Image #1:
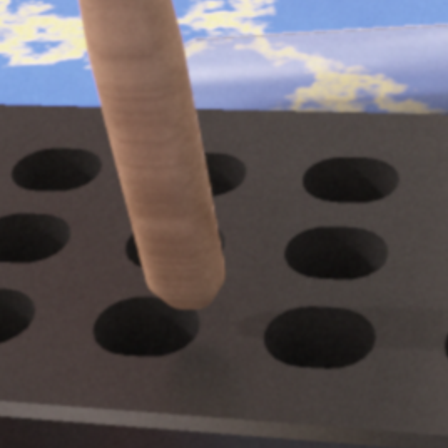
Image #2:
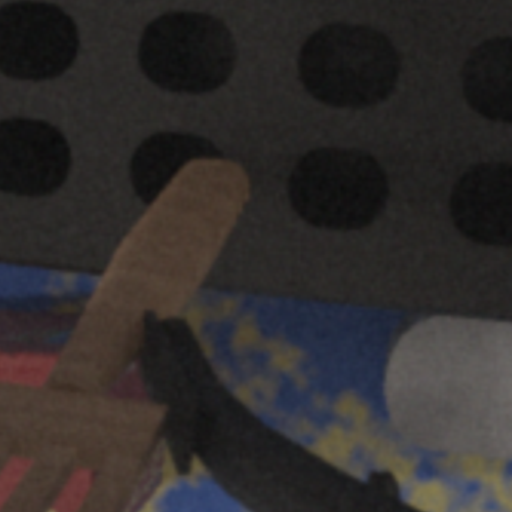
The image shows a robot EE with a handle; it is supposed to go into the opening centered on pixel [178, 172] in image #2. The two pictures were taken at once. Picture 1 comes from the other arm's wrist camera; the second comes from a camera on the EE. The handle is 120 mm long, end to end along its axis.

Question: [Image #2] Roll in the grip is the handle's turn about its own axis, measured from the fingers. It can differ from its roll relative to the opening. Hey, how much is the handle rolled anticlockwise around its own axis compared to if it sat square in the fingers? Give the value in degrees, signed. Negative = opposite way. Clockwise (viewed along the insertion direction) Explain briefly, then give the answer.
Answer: Across its leading end, its midline runs from [196, 177] to [239, 181]
Square in the fingers, that would run from [196, 176] to [239, 182]
So it's rolled about 2° anticlockwise
Answer: 2
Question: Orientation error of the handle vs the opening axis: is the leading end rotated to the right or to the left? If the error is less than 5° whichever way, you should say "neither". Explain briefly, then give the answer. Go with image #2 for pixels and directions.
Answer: Leading end at [218, 179]
50 mm back along its center line: [144, 287]
If it were straight, that would be at [153, 236]
The difference has a component of 8.4 px to the left
At about 8.94 px/mm, that's 8.4 / 8.94 = 0.9 mm
Its tail end leans asin(0.9 / 50) = 1° that way, so its leading end points to the right
Answer: neither
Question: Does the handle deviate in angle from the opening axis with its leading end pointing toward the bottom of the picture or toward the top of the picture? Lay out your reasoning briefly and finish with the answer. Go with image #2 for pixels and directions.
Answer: Leading end at [218, 179]
50 mm back along its center line: [144, 287]
If it were straight, that would be at [153, 236]
The difference has a component of 51.4 px toward the bottom of the picture
At about 8.96 px/mm, that's 51.4 / 8.96 = 5.7 mm
Its tail end leans asin(5.7 / 50) = 7° that way, so its leading end points toward the top of the picture
Answer: up
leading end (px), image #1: [190, 296]
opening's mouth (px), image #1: [146, 326]
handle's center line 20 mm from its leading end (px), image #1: [166, 187]
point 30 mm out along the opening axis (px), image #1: [112, 146]
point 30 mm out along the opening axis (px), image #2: [138, 200]
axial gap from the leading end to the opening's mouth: 5.6 mm
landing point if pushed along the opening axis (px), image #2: [223, 174]
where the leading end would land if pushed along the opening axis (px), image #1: [195, 327]
